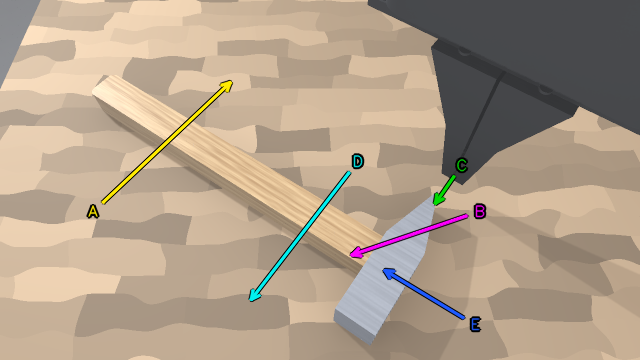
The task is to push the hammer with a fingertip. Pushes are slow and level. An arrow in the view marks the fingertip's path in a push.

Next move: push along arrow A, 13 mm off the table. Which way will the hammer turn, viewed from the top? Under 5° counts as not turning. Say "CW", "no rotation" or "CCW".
CW

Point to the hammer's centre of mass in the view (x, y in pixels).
(363, 255)
